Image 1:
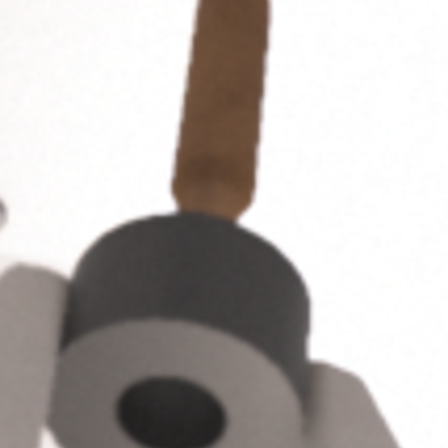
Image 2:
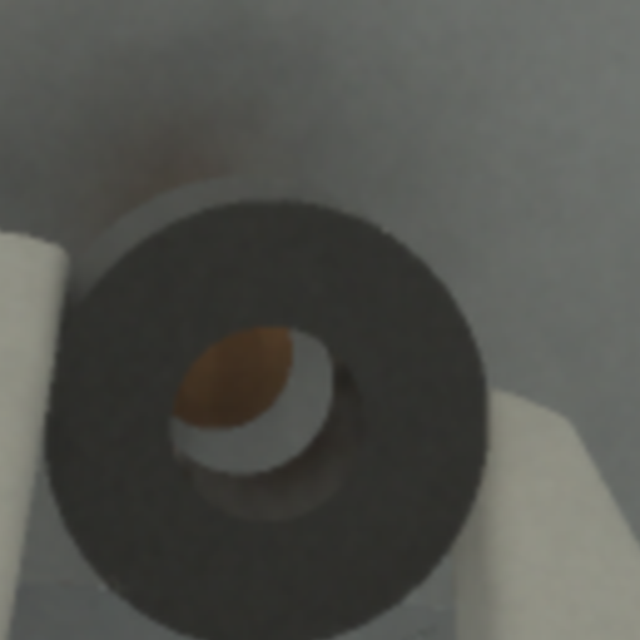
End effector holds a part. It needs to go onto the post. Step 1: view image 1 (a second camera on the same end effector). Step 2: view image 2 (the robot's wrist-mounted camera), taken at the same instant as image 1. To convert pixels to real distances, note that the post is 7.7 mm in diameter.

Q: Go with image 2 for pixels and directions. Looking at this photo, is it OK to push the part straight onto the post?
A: Not yet. Swing the part's rear end 2° to the left, pivoting on its leading end. Move the part 0.7 mm to the left and 0.6 mm toward the bottom of the picture. Then slide it straight on.
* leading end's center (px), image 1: [191, 301]
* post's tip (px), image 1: [211, 201]
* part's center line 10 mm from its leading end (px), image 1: [174, 396]
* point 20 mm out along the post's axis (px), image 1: [190, 376]
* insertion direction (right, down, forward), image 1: [0.06, -0.57, 0.82]
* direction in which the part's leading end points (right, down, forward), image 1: [0.11, -0.58, 0.81]
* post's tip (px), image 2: [218, 359]
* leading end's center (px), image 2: [243, 383]
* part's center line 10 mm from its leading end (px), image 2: [263, 417]
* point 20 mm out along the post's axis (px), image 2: [237, 430]
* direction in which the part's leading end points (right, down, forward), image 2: [-0.12, 0.02, 0.99]
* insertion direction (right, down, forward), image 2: [-0.08, 0.01, 1.00]
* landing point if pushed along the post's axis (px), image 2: [232, 346]
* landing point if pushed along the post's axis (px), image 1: [203, 207]
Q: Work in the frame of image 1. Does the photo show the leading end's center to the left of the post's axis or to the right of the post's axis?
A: left
